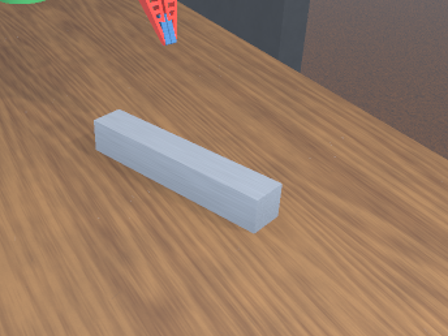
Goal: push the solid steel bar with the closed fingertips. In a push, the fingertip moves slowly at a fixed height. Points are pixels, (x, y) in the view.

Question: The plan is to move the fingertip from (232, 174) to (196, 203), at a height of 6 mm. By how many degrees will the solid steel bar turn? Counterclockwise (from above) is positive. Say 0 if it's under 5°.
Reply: -28

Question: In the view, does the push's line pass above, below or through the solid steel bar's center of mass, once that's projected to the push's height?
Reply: Below it

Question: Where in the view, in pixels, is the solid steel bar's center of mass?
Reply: (179, 165)

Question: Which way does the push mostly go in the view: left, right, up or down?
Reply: left
